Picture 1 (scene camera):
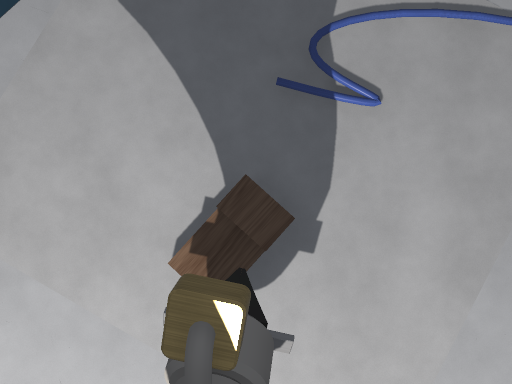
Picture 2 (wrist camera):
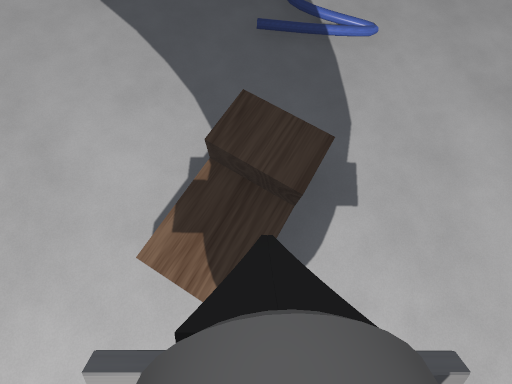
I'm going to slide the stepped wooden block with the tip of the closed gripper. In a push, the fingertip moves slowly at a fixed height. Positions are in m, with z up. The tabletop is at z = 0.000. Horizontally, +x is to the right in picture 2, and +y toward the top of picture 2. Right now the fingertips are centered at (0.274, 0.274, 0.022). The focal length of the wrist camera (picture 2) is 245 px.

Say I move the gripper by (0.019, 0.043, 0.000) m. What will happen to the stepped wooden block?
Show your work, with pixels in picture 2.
The push goes from (265, 248) to (301, 164).
In picture 2, it goes mostly up.
The center of mass is at (247, 189). Projected to the push's height, it's at (247, 183).
The push's line passes right of the center of mass.
Pushing up, right of the center of mass, turns it counterclockwise.
Answer: It slides, and turns counterclockwise by about 25° (seen from above).
